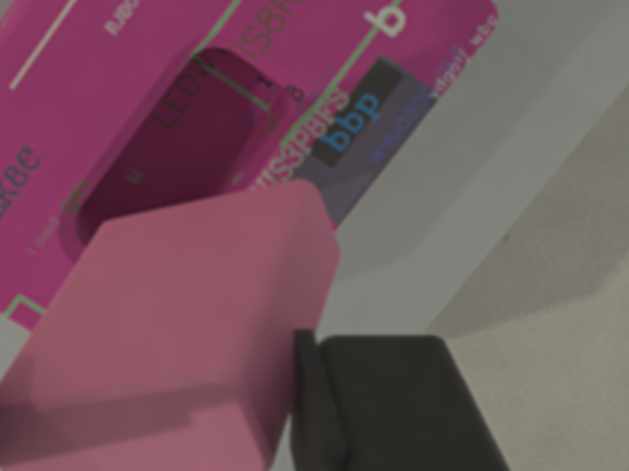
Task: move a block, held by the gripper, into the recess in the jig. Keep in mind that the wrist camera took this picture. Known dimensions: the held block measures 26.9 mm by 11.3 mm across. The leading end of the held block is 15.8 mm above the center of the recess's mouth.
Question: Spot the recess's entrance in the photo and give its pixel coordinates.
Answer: (185, 174)
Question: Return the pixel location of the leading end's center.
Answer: (218, 240)
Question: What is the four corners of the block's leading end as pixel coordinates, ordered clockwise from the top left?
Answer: (103, 224), (310, 179), (339, 257), (135, 296)
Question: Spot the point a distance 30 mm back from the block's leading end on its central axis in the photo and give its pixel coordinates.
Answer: (138, 403)
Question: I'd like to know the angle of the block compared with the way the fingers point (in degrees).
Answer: 20.4°
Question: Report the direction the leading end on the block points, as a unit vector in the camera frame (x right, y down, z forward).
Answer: [0.27, -0.44, 0.86]
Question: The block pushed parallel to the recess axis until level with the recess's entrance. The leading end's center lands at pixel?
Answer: (210, 194)
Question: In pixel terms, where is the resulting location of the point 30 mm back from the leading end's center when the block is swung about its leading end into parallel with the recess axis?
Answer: (241, 360)
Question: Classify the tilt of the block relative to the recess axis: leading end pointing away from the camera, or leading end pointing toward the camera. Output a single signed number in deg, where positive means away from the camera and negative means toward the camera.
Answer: -7.4
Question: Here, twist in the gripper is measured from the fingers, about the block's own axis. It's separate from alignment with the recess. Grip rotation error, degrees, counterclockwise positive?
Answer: +22.7°
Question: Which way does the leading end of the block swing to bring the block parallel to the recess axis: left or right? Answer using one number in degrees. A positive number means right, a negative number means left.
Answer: -19.4
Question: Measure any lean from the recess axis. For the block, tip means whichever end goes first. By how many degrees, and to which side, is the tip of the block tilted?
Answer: 19.4° to the right
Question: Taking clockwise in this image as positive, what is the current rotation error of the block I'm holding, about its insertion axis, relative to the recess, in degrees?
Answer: +33.7°
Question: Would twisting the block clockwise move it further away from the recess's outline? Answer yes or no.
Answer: Yes
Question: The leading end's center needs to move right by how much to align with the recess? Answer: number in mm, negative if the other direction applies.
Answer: -2.7
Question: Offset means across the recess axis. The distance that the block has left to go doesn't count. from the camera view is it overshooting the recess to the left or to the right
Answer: to the right
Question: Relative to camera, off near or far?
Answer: Far
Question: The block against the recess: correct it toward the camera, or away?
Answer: toward the camera
